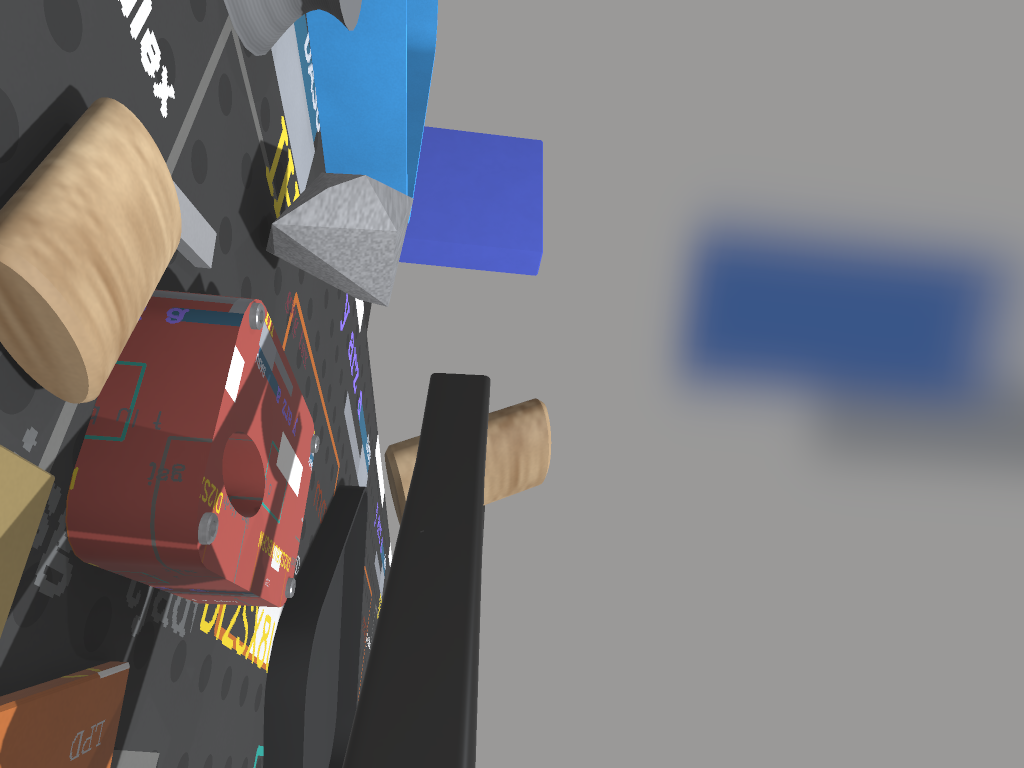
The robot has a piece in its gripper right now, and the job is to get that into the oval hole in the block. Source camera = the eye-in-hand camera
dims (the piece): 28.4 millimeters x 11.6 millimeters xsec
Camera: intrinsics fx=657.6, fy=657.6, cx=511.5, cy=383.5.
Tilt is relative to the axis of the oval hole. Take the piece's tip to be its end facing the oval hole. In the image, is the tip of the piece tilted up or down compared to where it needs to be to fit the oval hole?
down

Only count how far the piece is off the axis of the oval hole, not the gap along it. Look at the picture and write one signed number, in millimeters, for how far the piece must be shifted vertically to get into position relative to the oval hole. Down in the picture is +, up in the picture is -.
-1.4 mm

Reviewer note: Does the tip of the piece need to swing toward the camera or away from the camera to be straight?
The tip needs to swing 9.5° away from the camera.

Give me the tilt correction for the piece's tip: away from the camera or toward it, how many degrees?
Away from the camera, 9.5°

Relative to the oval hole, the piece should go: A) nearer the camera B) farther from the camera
A
